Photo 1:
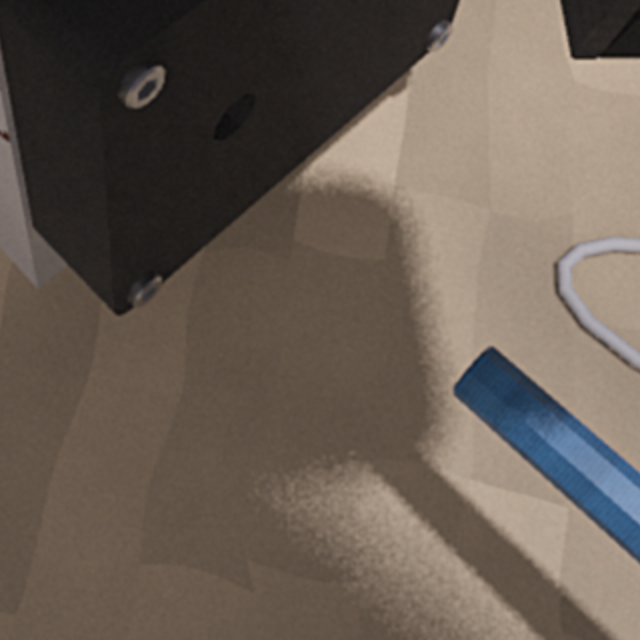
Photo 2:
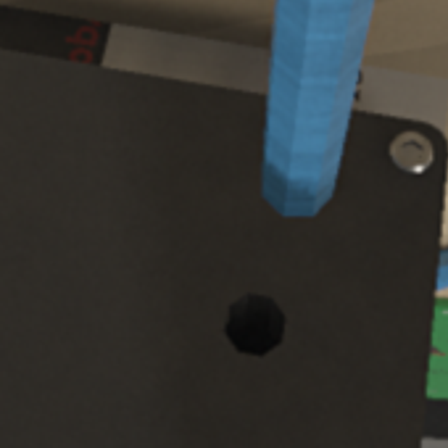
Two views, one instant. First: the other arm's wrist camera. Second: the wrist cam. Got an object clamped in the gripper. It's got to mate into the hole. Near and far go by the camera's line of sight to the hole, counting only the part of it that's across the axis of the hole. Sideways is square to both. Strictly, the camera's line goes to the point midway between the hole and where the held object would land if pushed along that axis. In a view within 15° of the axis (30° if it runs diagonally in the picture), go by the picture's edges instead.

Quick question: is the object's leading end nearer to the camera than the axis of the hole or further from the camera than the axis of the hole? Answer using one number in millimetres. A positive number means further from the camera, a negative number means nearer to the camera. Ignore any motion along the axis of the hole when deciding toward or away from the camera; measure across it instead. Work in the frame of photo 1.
2.6
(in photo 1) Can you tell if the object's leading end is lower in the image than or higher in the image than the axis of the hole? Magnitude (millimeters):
Lower, 4.4 mm
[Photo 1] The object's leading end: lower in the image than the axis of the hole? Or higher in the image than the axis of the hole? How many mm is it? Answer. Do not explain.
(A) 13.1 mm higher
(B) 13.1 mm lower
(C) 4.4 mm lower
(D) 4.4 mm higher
C
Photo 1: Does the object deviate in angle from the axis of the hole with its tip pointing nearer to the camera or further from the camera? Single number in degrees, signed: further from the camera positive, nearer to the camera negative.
0
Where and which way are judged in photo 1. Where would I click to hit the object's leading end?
(470, 368)
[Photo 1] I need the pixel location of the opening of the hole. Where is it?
(234, 117)
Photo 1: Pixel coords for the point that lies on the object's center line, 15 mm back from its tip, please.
(575, 461)
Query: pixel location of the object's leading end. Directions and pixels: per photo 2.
(296, 184)
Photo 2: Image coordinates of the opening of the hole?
(254, 324)
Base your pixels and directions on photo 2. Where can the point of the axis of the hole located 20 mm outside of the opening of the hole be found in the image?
(258, 281)
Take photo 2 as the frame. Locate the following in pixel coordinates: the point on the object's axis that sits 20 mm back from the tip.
(307, 109)
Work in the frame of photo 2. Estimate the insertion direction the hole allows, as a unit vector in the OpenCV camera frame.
[0.01, 0.52, 0.85]
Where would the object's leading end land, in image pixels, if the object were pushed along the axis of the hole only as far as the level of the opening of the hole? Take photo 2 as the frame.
(280, 296)
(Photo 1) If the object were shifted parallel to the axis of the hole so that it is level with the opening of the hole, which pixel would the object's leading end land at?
(219, 145)
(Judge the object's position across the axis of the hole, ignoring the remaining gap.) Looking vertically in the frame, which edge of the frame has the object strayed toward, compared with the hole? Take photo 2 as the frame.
The top edge
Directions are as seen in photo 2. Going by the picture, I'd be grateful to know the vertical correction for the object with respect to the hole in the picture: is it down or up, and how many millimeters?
Down, 3.7 mm
